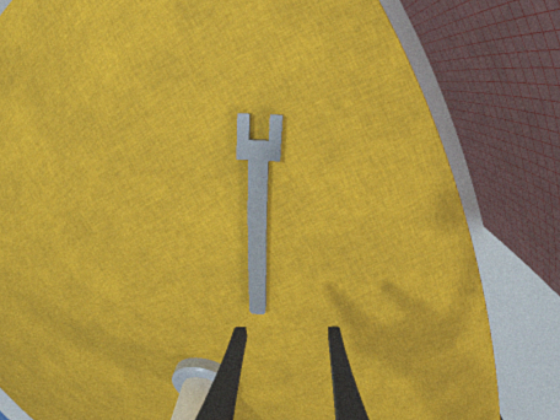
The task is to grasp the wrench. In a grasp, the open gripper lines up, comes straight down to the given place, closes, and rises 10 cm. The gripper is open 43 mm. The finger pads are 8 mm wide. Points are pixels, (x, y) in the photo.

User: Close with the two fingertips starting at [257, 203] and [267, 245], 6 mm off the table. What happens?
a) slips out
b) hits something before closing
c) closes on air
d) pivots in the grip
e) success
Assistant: b
